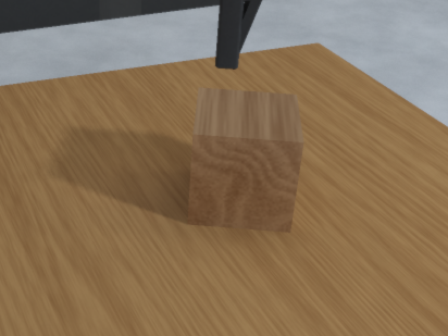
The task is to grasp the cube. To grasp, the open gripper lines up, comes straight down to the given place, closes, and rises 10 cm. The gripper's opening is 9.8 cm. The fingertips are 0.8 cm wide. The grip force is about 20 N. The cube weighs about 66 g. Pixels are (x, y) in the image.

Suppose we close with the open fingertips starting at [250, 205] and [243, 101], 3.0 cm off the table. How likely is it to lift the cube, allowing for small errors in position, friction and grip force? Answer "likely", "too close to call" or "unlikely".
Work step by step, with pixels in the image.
Way in: clear.
The fingers overlap it by 1.8 cm from their tips.
Width at the pads: 4.7 cm
Once gripped, the pads press on it head-on.
Weight: about 66 g
Center of mass: [243, 158], 0.1 cm horizontally from the middle of where it's gripped
The pads can hold that.
Answer: likely
